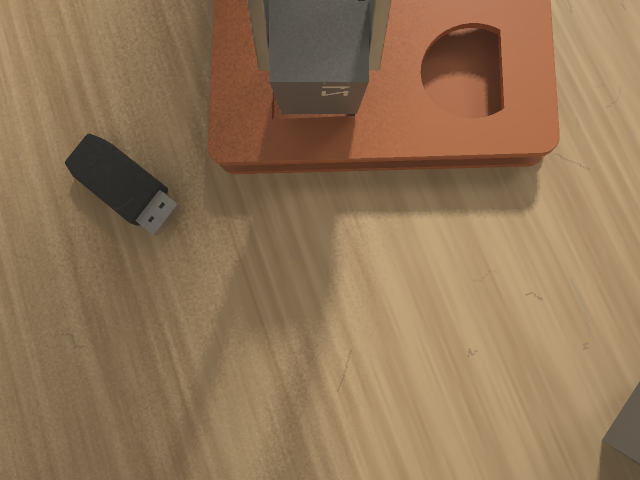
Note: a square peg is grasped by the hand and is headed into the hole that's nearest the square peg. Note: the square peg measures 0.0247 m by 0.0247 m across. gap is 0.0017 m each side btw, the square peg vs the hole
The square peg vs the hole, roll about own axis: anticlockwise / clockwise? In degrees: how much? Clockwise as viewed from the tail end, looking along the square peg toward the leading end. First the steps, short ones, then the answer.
Across its leading end, its midline runs from (281, 75) to (357, 75)
Matched to the hole, that would run from (281, 75) to (357, 75)
So it's rolled about 0°
=> 0°

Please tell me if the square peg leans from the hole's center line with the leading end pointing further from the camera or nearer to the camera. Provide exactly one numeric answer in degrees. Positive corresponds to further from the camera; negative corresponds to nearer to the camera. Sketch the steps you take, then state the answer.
If it were straight, the square peg would be seen about 29° from end-on
It's seen about 17° from end-on
Its tail end leans 29 - 17 = 12° nearer to the camera, so its leading end points further from the camera
=> +12

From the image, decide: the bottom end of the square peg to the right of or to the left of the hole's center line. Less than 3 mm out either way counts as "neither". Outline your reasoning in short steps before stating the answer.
Leading end at (319, 75), hole at (313, 78)
Gap along the axis ≈ 5.6 mm
Pushed straight in, it lands at (321, 83)
Its miss has a component of 6.4 px to the right
Scale that way ≈ 2.95 px/mm
Offset = 6.4 / 2.95 = 2.2 mm
=> neither

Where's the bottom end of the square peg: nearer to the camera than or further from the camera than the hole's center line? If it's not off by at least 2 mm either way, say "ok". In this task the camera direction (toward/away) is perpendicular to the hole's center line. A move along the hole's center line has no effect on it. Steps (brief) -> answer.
Leading end at (319, 75), hole at (313, 78)
Gap along the axis ≈ 5.6 mm
Pushed straight in, it lands at (321, 83)
Its miss has a component of 7.8 px nearer to the camera
Scale that way ≈ 2.74 px/mm
Offset = 7.8 / 2.74 = 2.8 mm
=> Nearer

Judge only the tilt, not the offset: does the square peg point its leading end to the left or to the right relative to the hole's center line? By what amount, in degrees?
4° left

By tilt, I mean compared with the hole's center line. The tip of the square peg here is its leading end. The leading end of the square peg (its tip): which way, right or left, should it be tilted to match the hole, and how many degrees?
Right, 4°
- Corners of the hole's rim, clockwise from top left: (273, 42), (354, 37), (354, 115), (271, 119)
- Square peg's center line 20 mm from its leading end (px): (319, 53)
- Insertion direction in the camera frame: [0.12, 0.13, 0.98]
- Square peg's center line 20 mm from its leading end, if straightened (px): (310, 40)
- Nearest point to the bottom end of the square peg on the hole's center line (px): (310, 69)
